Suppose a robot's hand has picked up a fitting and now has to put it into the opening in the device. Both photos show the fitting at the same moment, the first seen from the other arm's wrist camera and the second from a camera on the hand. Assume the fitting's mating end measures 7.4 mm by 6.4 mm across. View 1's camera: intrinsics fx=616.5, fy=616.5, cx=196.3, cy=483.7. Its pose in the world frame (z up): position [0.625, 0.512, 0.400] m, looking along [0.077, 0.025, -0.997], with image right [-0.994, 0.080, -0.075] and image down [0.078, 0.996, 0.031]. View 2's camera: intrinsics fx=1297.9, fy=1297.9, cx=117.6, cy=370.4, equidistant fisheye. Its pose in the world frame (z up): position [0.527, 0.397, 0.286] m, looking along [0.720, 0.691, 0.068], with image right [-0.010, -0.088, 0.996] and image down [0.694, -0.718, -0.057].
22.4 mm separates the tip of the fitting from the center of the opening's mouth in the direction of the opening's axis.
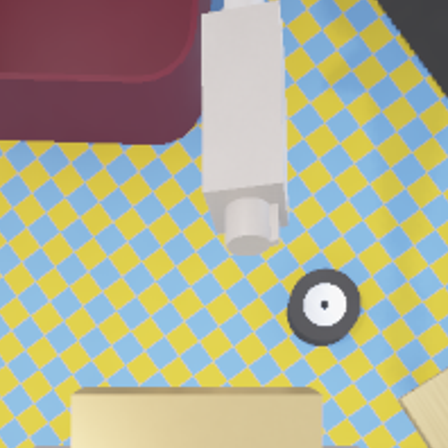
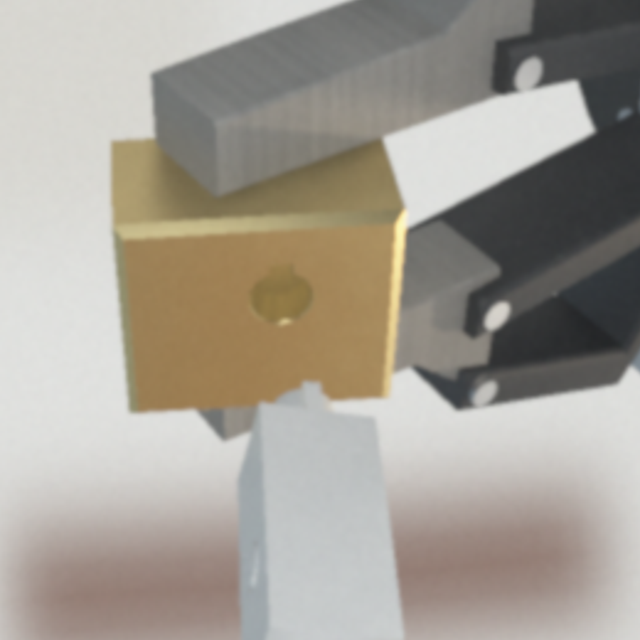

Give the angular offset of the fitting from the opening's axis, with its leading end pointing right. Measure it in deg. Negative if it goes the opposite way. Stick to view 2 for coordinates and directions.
+3.1

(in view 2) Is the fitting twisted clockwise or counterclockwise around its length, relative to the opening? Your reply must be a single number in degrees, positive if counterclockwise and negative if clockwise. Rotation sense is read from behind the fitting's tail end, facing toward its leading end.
-11.7

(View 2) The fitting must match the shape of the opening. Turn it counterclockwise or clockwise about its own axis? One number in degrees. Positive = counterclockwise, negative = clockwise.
+11.7

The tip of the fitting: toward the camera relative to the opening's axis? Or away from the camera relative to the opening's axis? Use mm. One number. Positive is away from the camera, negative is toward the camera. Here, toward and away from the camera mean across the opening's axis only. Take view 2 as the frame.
-3.6

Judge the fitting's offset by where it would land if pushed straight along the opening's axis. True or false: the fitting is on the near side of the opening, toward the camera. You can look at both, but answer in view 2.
True
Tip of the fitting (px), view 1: [248, 245]
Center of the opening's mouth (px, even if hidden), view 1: [222, 405]
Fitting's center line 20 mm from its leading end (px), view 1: [246, 111]
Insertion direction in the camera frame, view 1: [0.00, 1.00, -0.05]
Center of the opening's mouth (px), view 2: [281, 298]
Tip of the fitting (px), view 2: [302, 411]
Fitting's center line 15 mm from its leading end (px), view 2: [311, 525]
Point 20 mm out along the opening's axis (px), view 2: [301, 419]
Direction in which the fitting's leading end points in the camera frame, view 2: [0.04, -0.67, 0.74]
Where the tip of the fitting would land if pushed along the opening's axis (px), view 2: [278, 273]
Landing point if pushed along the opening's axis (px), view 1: [249, 406]
